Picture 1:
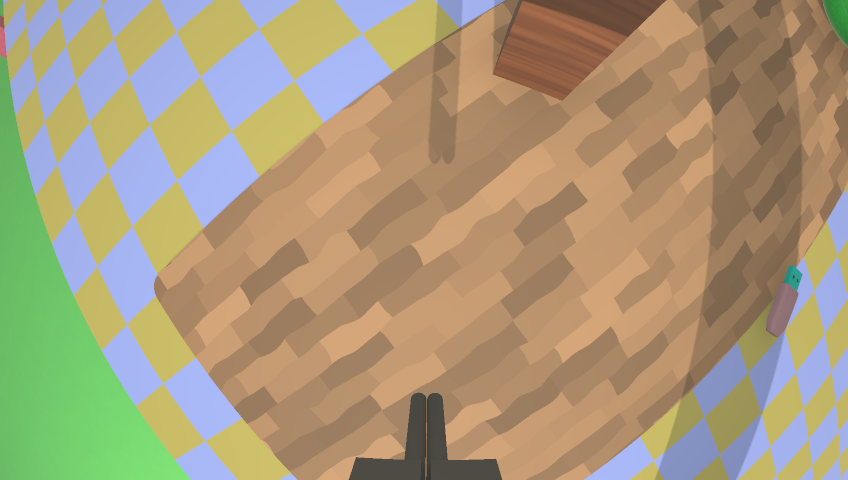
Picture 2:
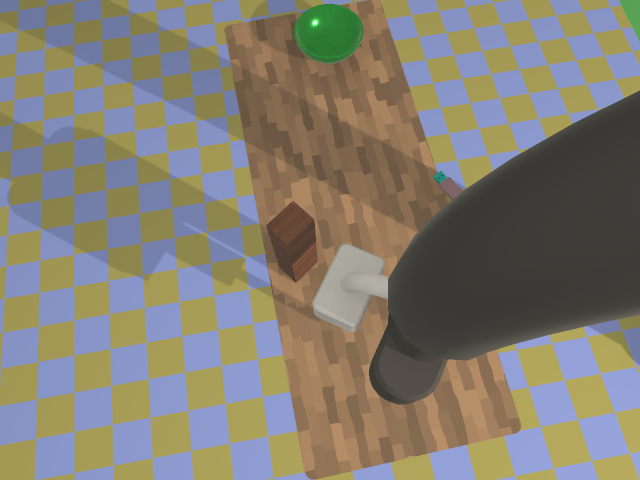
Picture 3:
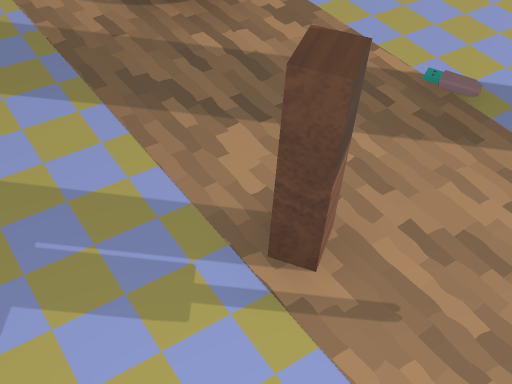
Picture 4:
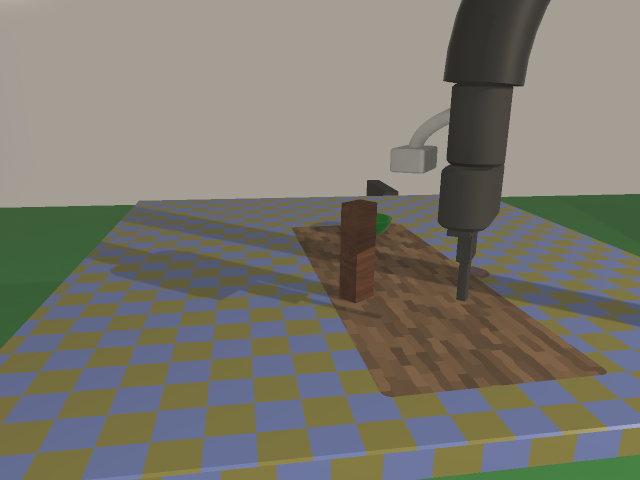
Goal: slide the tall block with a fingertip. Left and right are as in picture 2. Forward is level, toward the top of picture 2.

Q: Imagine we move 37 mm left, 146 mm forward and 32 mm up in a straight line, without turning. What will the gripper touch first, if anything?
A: Nothing
